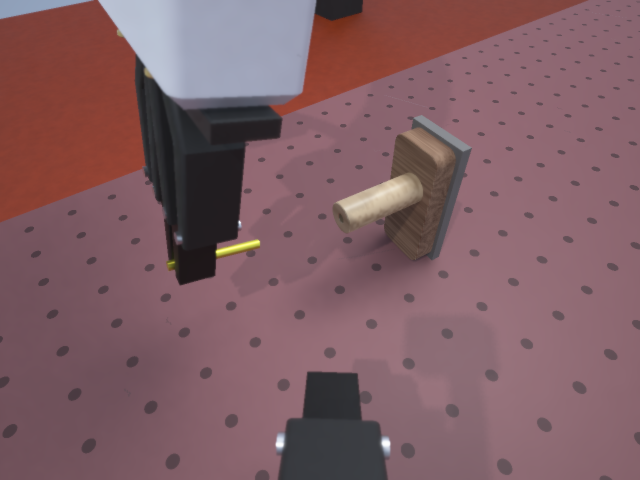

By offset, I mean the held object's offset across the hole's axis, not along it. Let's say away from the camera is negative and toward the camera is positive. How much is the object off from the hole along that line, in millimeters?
-11 mm

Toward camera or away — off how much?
11 mm away from the camera.

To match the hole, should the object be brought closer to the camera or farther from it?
Closer

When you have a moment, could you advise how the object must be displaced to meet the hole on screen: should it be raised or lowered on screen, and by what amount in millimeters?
Lowered, 4 mm

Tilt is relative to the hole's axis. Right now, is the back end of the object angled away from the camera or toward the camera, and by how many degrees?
Toward the camera, 11 degrees

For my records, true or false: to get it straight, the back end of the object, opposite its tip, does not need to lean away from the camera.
False

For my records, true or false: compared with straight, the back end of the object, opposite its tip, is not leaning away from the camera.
True

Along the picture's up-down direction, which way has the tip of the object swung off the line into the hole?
Downward

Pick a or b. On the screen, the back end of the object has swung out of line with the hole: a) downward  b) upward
b

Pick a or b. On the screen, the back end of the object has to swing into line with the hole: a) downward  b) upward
a
